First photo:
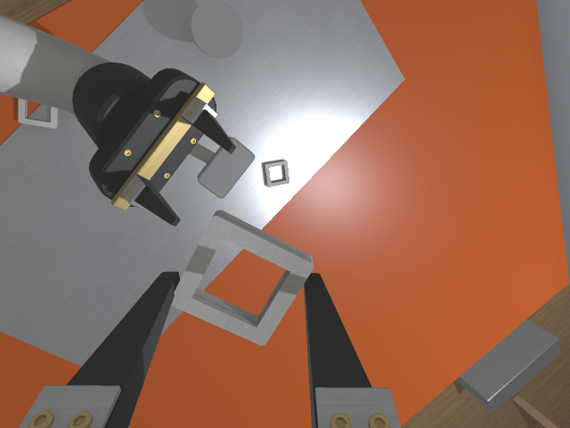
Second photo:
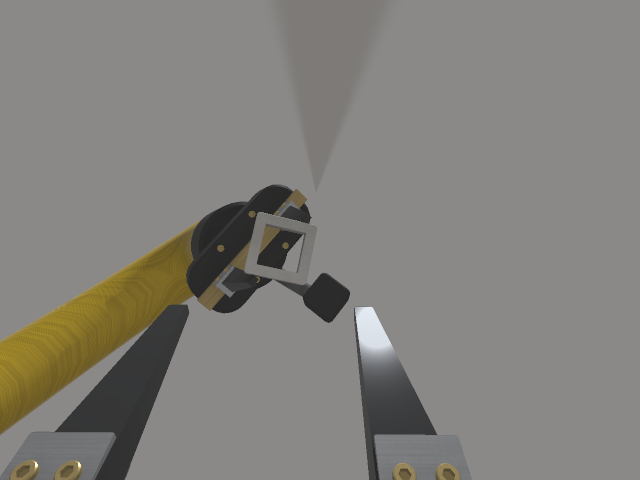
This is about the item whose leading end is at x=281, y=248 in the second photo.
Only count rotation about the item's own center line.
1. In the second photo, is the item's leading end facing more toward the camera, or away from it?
Toward
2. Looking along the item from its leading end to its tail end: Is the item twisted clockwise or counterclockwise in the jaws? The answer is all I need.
Counterclockwise
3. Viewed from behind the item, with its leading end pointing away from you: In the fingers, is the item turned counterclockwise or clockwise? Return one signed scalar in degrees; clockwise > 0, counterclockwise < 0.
+28
